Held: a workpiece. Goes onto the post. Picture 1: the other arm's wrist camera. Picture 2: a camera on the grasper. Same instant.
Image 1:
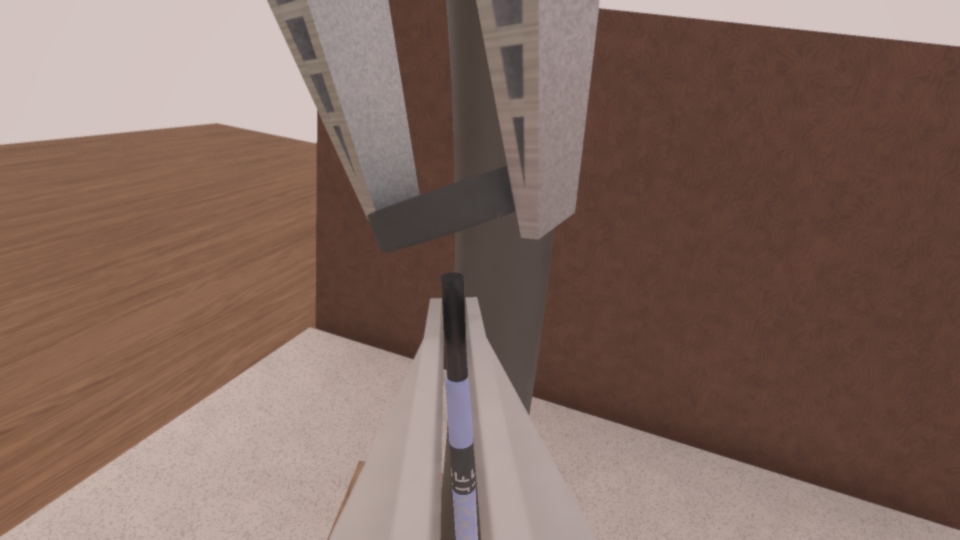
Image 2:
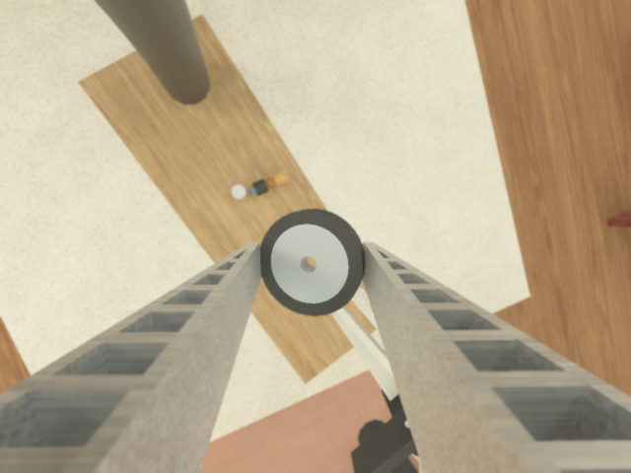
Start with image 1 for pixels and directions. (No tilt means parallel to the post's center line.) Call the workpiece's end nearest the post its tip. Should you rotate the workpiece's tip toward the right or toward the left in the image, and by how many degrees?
Toward the left, 16°
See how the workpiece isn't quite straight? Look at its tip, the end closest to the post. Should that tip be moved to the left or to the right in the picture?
Left
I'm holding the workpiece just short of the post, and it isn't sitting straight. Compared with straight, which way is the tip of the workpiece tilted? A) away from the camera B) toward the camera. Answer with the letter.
B
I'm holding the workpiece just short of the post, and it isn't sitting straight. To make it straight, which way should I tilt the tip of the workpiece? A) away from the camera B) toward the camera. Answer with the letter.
A
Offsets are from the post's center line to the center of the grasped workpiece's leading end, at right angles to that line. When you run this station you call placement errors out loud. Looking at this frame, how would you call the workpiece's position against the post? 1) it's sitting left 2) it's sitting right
2
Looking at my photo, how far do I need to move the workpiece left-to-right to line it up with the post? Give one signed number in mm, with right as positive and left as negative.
-4.8 mm
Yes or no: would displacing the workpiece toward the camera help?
No
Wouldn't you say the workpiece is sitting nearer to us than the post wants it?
Yes
